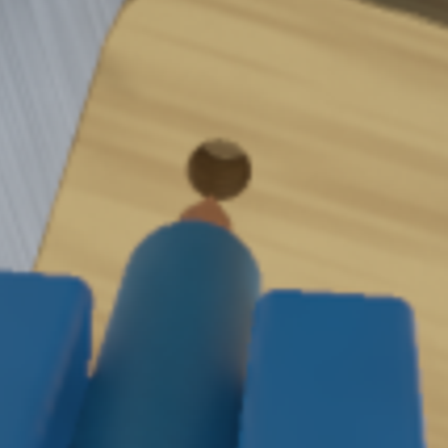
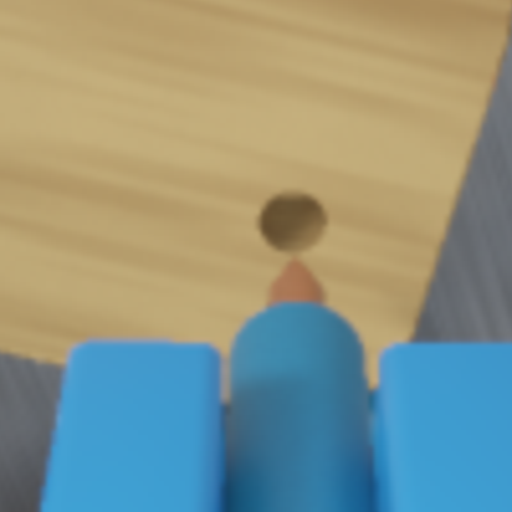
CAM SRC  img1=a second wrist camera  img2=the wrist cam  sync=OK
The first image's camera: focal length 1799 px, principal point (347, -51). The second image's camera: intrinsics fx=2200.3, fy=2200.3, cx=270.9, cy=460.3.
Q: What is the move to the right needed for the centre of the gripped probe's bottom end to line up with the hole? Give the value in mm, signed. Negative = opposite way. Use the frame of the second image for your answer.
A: 0

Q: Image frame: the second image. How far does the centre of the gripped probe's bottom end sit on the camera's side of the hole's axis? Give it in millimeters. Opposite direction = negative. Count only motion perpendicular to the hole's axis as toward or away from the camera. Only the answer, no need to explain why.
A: 0

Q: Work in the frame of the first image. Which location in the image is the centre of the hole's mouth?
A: (219, 170)

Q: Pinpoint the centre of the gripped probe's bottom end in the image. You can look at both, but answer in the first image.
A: (210, 199)

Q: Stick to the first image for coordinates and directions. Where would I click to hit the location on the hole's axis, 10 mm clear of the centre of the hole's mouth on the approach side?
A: (211, 205)

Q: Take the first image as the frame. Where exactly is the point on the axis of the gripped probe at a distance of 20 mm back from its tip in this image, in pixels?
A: (193, 282)

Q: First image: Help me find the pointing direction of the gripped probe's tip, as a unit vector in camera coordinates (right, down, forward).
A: [0.00, -0.22, 0.98]

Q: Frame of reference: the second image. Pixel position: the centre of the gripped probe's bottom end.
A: (295, 260)

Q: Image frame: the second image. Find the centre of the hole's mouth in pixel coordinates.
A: (292, 222)

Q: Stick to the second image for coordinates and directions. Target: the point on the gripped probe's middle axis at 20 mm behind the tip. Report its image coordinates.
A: (297, 359)

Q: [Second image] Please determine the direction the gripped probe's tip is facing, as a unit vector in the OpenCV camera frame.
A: [0.00, -0.51, 0.86]

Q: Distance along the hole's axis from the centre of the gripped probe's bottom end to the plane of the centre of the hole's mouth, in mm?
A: 9 mm

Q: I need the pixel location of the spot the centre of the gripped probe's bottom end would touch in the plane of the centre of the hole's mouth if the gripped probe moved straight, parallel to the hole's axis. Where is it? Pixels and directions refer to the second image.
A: (295, 223)

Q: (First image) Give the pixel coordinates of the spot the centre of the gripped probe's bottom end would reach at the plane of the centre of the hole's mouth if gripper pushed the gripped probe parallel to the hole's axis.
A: (217, 169)
